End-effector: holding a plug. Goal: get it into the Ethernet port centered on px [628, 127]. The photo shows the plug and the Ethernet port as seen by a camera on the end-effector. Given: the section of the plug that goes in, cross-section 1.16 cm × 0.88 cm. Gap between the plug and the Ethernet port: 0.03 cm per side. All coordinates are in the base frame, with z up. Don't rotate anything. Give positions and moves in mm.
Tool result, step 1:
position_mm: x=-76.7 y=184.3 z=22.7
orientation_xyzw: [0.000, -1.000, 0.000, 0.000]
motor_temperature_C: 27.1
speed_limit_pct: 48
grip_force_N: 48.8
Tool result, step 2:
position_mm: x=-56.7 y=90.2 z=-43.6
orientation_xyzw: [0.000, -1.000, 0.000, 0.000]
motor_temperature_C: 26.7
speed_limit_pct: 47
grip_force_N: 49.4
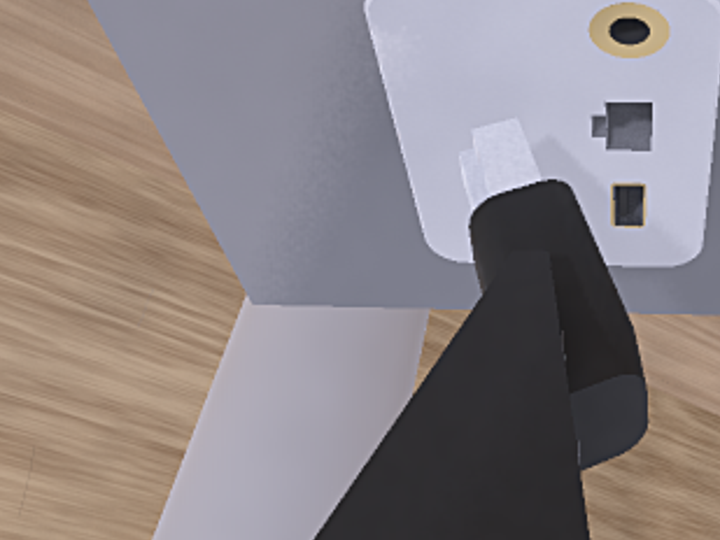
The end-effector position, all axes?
x=-56.7 y=90.2 z=-43.6
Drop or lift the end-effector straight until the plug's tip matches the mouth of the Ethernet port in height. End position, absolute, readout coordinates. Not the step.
x=-56.7 y=90.2 z=-51.5
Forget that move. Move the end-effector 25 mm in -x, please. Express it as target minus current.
x=-25.0 y=0.0 z=0.0
